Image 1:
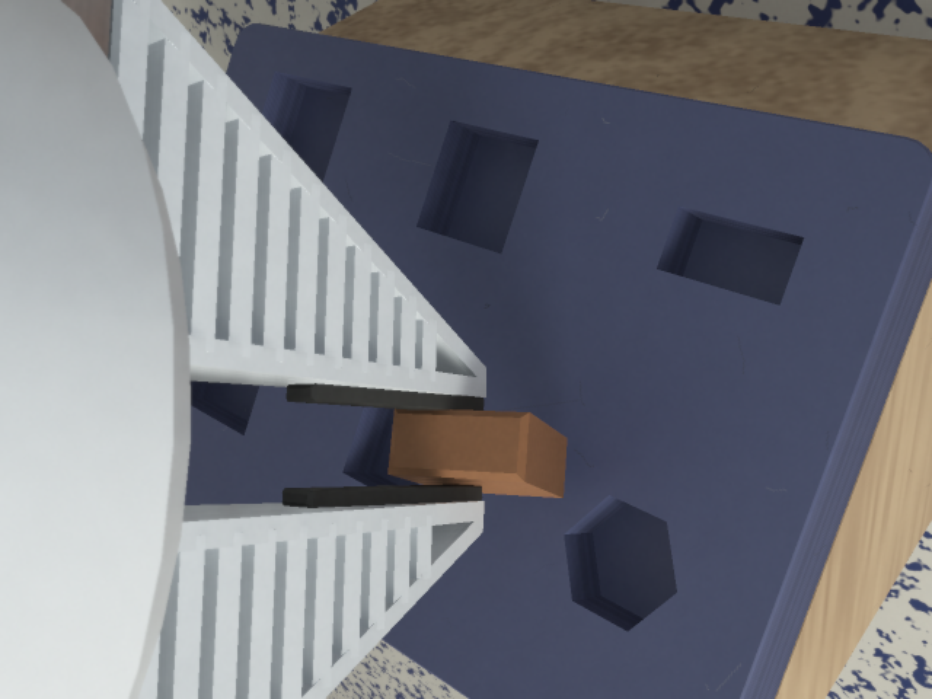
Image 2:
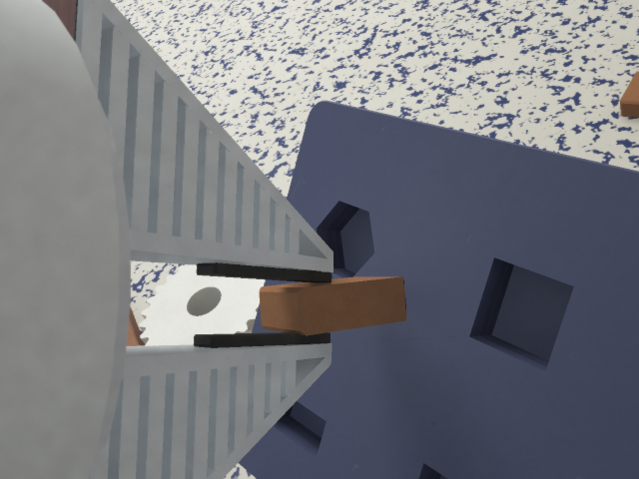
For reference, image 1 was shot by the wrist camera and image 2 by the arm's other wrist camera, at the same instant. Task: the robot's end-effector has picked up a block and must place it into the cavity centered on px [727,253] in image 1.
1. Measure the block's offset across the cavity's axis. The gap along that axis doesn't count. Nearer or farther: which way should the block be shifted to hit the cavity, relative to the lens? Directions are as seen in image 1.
Nearer
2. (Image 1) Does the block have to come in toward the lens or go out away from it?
in
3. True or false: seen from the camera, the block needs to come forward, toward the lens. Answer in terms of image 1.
True
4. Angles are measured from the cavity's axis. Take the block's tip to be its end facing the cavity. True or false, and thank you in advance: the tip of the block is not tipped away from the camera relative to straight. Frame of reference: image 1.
False
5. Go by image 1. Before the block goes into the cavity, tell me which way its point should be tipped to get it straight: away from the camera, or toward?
Toward
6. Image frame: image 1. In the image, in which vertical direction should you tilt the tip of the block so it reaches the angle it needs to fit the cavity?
Up
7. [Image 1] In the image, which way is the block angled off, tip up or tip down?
Tip down
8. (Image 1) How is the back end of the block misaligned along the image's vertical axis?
Tilted up
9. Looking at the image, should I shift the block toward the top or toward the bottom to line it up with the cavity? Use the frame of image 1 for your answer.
Shift it toward the top of the image.
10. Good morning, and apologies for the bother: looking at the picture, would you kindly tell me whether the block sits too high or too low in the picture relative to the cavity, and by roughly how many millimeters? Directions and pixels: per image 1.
Too low, by 36.6 mm
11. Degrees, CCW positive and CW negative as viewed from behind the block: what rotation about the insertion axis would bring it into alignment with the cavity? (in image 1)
-20°
